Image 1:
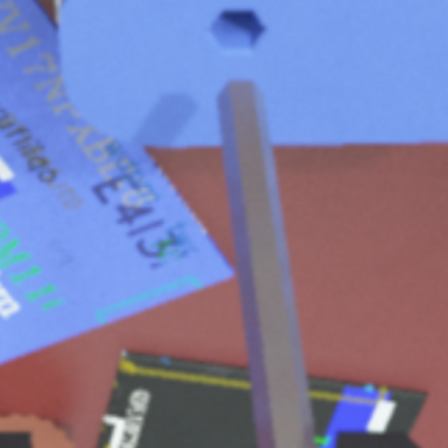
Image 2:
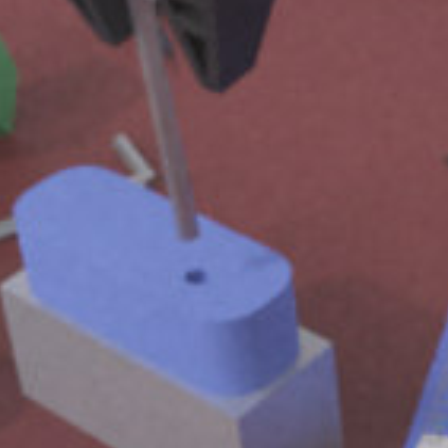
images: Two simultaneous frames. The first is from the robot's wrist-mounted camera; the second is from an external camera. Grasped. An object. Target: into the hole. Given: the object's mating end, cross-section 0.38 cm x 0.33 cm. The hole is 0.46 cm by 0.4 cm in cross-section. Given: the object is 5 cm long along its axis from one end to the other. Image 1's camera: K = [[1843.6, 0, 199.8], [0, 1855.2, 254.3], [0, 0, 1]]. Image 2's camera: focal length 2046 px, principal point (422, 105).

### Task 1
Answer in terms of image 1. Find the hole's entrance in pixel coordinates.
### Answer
(237, 32)

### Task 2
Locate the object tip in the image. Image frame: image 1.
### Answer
(239, 94)

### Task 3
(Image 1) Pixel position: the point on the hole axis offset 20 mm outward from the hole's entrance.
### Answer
(243, 201)

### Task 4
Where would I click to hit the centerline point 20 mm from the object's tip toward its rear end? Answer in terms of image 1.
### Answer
(264, 276)

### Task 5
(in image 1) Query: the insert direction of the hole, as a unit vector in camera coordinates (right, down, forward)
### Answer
[-0.01, -0.71, 0.71]

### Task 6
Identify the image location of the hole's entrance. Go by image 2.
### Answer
(198, 275)

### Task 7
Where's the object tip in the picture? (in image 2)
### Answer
(189, 236)

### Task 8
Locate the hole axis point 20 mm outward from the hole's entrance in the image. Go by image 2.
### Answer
(183, 178)

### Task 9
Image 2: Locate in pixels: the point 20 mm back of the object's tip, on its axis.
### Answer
(168, 135)

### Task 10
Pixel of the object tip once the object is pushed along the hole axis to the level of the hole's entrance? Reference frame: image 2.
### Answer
(195, 277)

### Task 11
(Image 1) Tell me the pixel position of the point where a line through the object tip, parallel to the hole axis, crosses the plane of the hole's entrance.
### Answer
(237, 26)

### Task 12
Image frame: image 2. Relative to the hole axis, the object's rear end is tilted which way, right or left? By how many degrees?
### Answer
3° left

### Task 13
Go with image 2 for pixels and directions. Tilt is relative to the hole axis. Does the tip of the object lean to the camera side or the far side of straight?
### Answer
It leans to the camera side, by 2°.

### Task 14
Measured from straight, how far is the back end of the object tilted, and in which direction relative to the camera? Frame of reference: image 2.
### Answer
2°, away from the camera

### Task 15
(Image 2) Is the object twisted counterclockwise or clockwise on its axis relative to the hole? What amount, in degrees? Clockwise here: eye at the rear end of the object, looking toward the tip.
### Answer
1° clockwise

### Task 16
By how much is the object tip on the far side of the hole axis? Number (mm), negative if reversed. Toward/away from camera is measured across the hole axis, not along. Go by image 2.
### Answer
0

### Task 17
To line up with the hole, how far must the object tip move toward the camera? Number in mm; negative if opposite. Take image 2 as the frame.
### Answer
0

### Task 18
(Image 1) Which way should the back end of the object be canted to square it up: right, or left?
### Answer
It should be canted left.

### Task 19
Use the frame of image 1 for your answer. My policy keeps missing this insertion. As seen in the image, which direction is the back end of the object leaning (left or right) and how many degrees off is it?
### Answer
Right, 3 degrees
